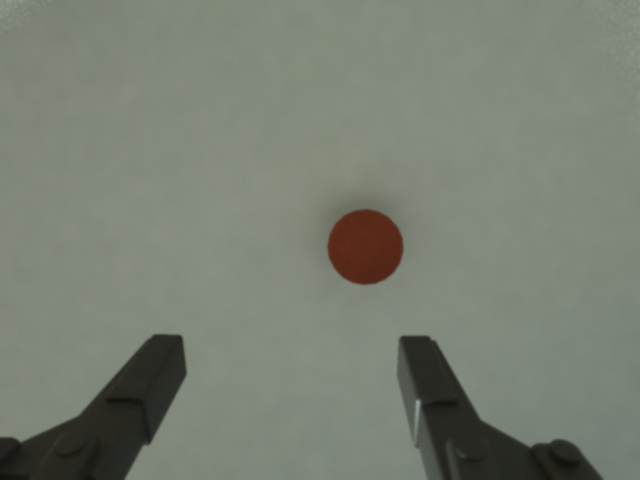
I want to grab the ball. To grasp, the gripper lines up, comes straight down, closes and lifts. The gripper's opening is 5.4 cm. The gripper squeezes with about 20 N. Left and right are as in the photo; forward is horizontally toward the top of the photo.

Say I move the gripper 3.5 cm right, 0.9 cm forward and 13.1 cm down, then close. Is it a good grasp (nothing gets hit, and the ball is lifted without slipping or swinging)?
No

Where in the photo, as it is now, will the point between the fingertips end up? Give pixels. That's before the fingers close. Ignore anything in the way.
(376, 205)
